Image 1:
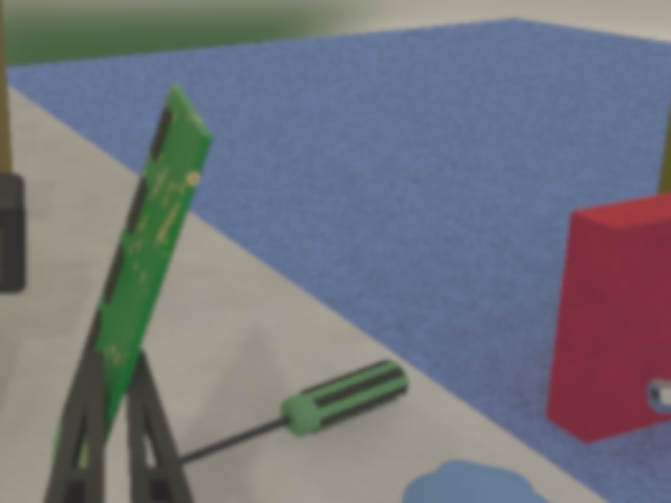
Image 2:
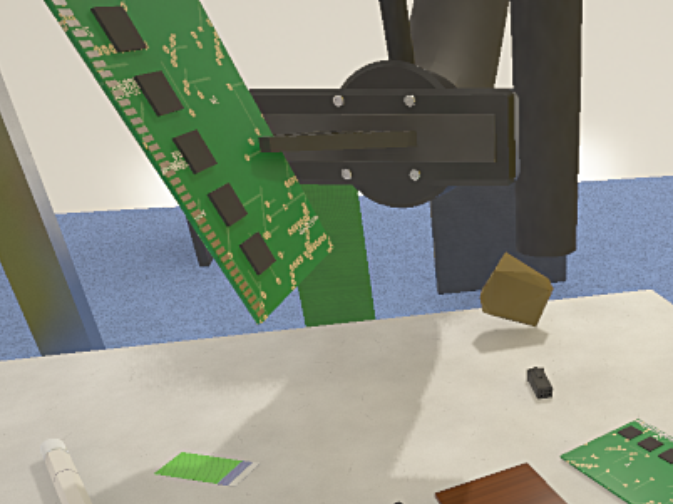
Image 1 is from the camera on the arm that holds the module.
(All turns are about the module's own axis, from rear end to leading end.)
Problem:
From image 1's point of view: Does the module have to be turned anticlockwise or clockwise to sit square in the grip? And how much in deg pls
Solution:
anticlockwise, 19 degrees
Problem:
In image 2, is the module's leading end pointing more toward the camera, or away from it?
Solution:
toward
